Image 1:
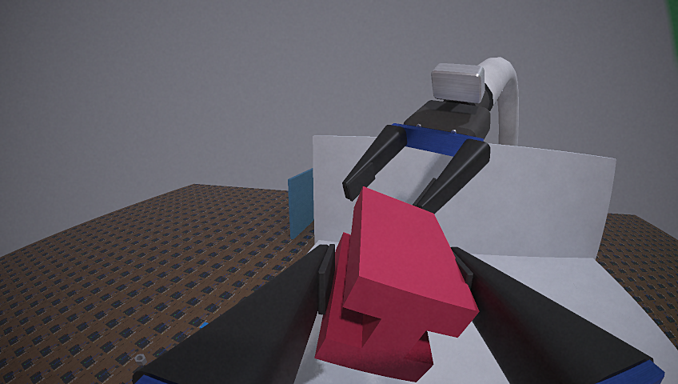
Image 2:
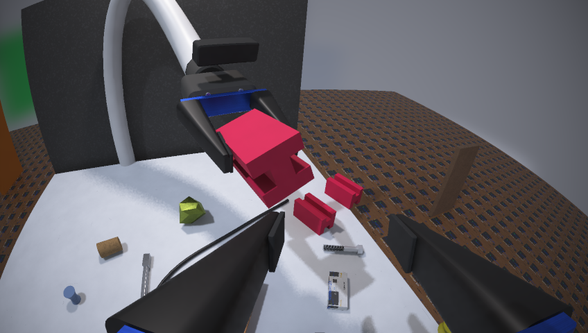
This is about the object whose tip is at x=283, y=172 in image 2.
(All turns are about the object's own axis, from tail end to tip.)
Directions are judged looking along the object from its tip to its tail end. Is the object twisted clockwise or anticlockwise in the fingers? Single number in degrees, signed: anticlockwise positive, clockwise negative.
20

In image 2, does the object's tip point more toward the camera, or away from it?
Toward
